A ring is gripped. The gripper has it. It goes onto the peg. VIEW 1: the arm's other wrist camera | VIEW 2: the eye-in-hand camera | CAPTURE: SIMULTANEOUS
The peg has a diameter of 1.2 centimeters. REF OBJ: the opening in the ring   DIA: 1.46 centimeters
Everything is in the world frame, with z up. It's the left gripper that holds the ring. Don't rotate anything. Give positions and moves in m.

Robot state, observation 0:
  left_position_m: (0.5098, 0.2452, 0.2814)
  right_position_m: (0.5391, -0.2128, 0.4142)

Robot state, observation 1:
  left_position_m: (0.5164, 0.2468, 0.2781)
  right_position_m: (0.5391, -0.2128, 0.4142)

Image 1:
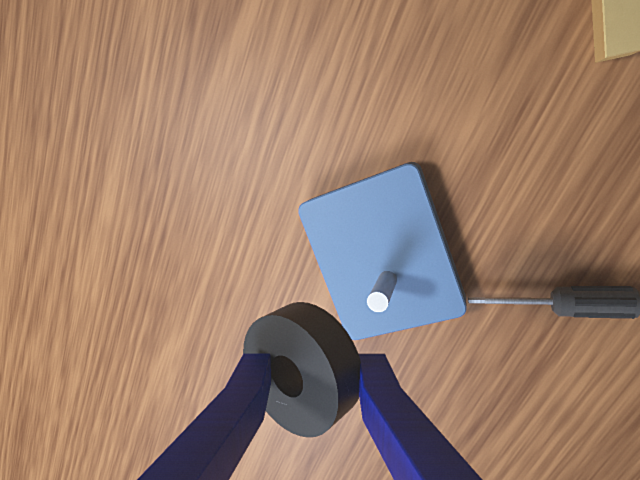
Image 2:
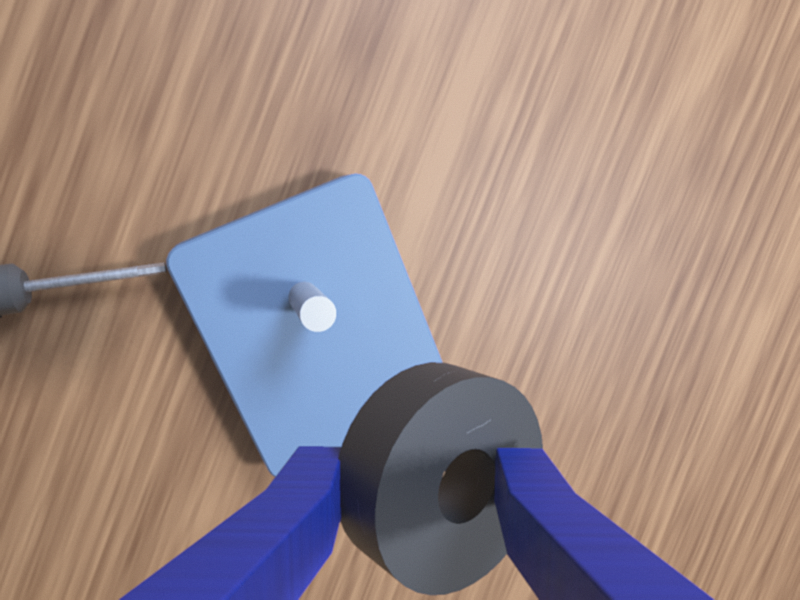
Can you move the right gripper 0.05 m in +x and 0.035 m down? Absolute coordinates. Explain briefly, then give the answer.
Now at (0.5391, -0.2128, 0.4142)
Move by (0.0500, 0.0000, -0.0350)
x: 0.5391 + 0.0500 = 0.5891
y: -0.2128 + 0.0000 = -0.2128
z: 0.4142 - 0.0350 = 0.3792
So: (0.5891, -0.2128, 0.3792)
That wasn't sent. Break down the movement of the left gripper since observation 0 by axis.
(0.0066, 0.0016, -0.0033)
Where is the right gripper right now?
(0.5391, -0.2128, 0.4142)
